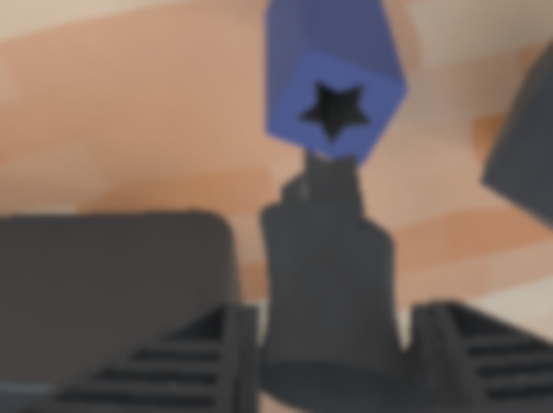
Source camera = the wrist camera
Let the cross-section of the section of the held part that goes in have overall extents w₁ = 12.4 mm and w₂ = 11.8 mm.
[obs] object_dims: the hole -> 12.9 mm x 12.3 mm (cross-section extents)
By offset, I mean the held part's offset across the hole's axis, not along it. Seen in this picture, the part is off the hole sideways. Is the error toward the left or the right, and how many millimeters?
Toward the left, 3.2 mm
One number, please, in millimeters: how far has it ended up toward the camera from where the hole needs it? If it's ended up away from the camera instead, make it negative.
+3.0 mm
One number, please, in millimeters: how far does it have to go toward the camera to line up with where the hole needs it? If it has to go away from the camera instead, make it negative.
-3.0 mm
